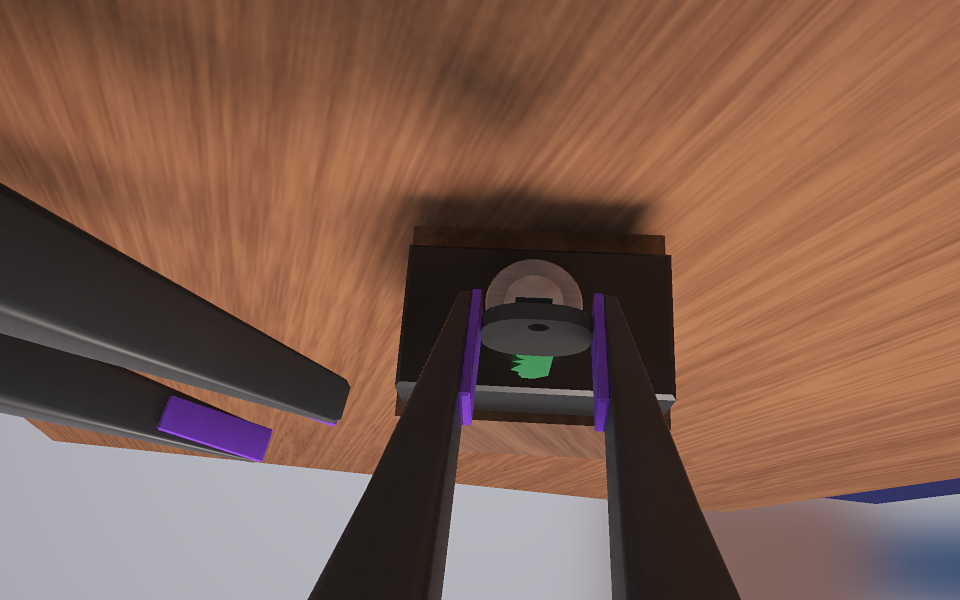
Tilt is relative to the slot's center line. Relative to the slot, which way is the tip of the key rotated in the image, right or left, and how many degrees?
Left, 1.7 degrees
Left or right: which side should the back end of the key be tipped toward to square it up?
Left
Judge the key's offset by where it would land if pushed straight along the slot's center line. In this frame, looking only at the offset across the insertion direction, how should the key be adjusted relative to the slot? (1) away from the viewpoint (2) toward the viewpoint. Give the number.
1
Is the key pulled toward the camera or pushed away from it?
pulled
